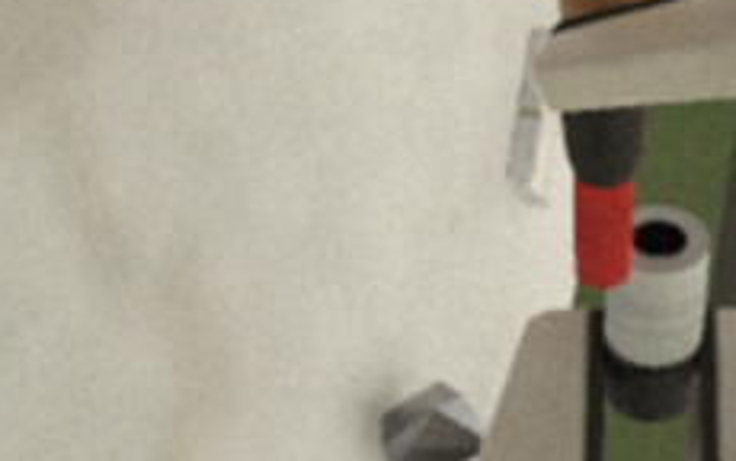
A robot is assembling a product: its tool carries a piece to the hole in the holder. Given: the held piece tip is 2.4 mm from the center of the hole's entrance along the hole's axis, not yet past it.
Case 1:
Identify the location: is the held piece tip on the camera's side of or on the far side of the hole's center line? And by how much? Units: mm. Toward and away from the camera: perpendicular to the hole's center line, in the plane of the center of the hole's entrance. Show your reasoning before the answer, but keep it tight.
Tip at (602, 270), hole at (658, 238)
Gap along the axis ≈ 2.4 mm
Pushed straight in, it lands at (601, 288)
Its miss has a component of 52.2 px towards the camera
Scale that way ≈ 6.82 px/mm
Offset = 52.2 / 6.82 = 7.7 mm
So: 7.7 mm to the camera's side
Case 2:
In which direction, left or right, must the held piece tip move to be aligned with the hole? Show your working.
Tip at (602, 270), hole at (658, 238)
Gap along the axis ≈ 2.4 mm
Pushed straight in, it lands at (601, 288)
Its miss has a component of 54.8 px left
Scale that way ≈ 10.13 px/mm
Offset = 54.8 / 10.13 = 5.4 mm
So: Right
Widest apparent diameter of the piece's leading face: 57 px
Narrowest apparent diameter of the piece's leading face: 38 px
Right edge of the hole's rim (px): (688, 239)
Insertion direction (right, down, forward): [-0.04, 0.73, 0.68]
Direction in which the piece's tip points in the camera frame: [-0.03, 0.73, 0.68]
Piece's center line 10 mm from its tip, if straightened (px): (603, 189)
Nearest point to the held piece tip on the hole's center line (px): (659, 220)
